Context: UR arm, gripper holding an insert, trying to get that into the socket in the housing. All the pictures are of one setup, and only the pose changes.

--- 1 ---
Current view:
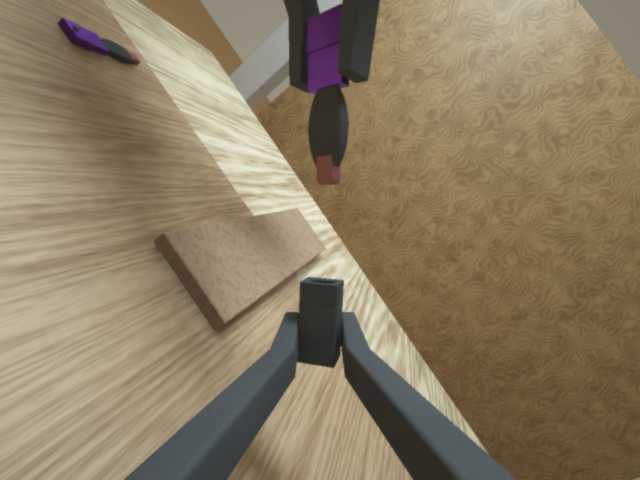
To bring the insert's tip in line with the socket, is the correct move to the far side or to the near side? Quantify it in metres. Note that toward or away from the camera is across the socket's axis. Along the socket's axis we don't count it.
near side, 0.0020 m
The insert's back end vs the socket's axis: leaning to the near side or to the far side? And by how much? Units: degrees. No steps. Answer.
far side, 1 degree
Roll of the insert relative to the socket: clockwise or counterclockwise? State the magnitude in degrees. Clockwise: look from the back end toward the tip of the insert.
clockwise, 23 degrees
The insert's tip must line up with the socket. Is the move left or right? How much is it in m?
left, 0.0003 m
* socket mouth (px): (322, 280)
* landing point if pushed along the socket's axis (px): (323, 279)

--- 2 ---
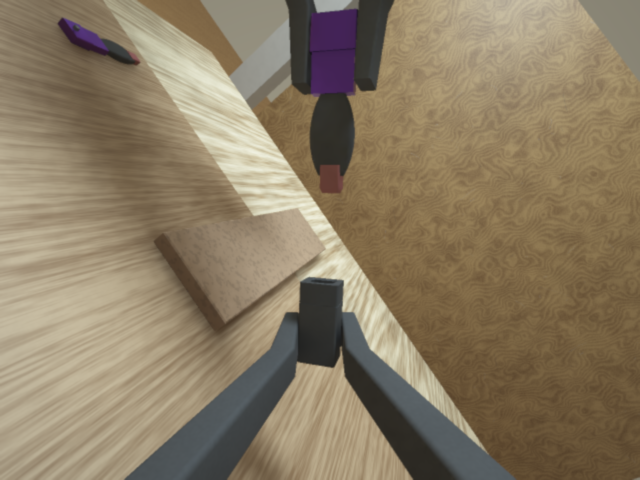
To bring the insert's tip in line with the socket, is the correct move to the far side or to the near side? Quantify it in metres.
near side, 0.0010 m
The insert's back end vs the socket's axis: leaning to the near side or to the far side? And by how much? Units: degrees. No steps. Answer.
near side, 5 degrees
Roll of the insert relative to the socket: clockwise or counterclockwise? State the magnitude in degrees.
0 degrees
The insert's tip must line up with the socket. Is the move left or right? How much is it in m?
left, 0.0011 m
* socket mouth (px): (322, 280)
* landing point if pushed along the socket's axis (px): (326, 280)

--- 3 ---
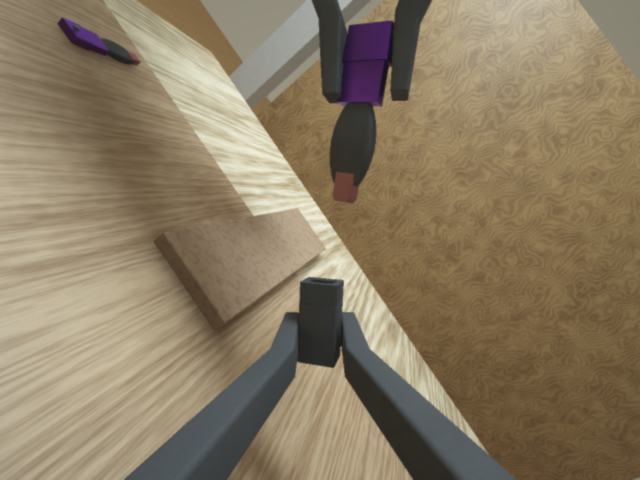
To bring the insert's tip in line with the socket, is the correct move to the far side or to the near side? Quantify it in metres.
far side, 0.0011 m
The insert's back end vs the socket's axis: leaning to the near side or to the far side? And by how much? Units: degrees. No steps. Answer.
near side, 2 degrees
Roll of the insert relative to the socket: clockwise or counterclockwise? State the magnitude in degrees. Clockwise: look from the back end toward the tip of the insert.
clockwise, 15 degrees
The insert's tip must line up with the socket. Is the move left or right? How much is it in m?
left, 0.0048 m
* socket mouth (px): (322, 280)
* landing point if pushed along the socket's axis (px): (338, 282)

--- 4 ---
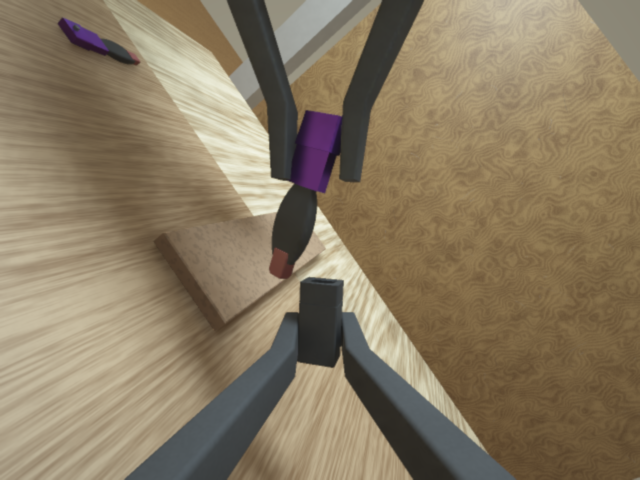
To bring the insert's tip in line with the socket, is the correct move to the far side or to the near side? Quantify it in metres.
near side, 0.0010 m
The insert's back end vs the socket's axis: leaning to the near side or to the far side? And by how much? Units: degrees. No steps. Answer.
near side, 6 degrees
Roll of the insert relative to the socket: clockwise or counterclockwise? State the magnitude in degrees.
clockwise, 21 degrees
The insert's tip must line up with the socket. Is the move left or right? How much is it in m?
right, 0.0132 m
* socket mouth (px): (322, 280)
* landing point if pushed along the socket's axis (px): (278, 278)

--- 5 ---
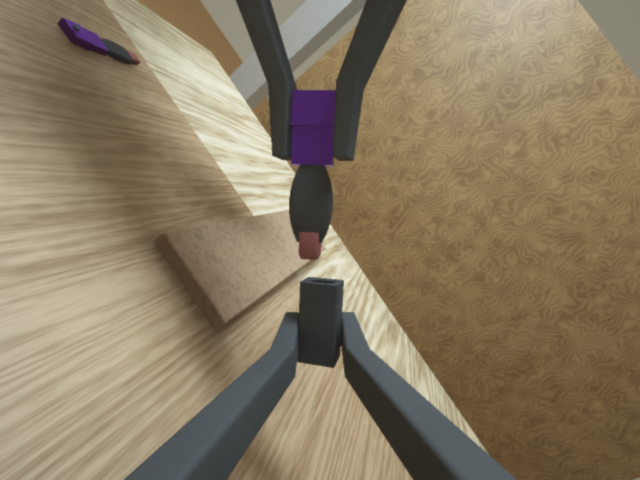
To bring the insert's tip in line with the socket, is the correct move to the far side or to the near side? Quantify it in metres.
near side, 0.0006 m
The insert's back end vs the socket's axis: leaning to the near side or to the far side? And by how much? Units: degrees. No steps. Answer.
0 degrees
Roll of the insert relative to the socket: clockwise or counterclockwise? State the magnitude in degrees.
counterclockwise, 7 degrees
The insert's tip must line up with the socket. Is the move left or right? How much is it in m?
right, 0.0043 m
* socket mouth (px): (322, 280)
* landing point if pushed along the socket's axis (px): (307, 279)
